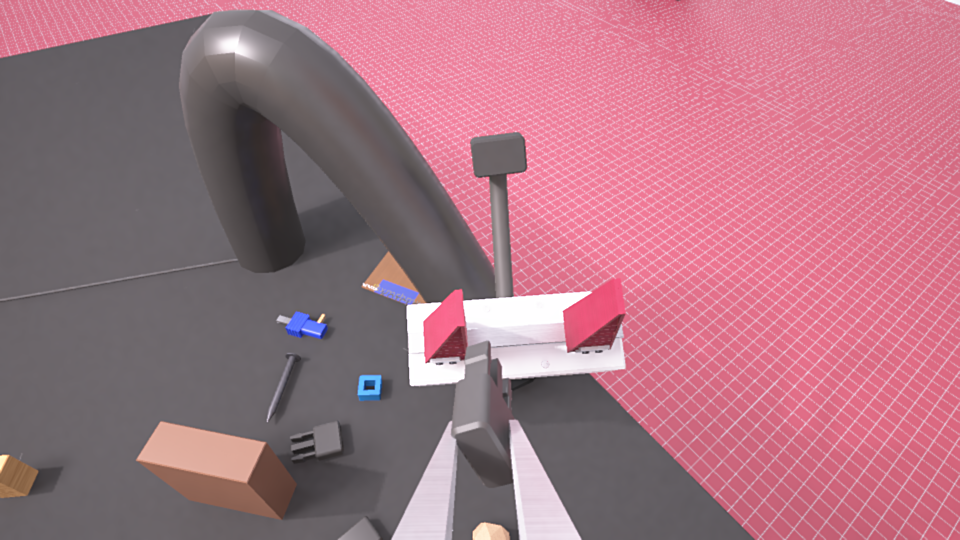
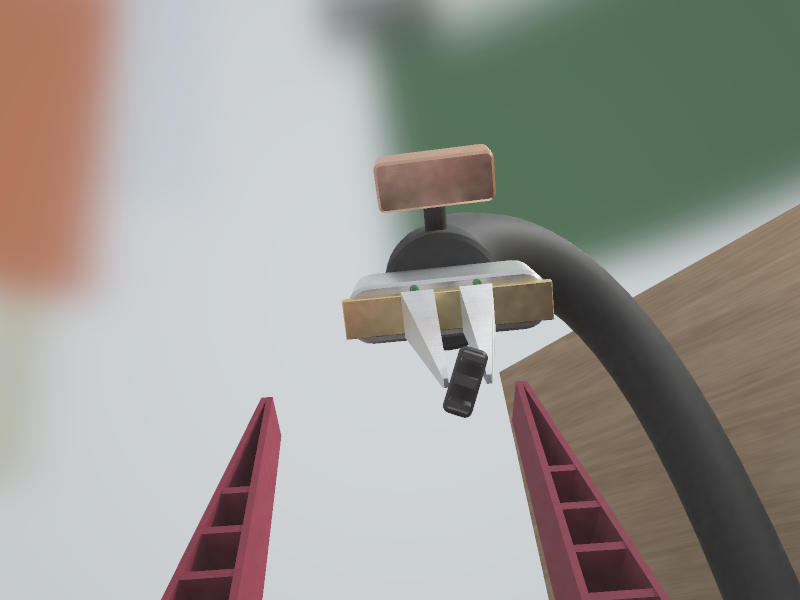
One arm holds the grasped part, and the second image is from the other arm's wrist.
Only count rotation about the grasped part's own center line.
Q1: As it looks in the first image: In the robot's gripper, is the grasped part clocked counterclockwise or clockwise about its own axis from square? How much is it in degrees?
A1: Counterclockwise, 23 deg
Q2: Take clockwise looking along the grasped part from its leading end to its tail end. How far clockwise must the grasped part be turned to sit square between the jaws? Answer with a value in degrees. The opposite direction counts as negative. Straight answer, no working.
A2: -23
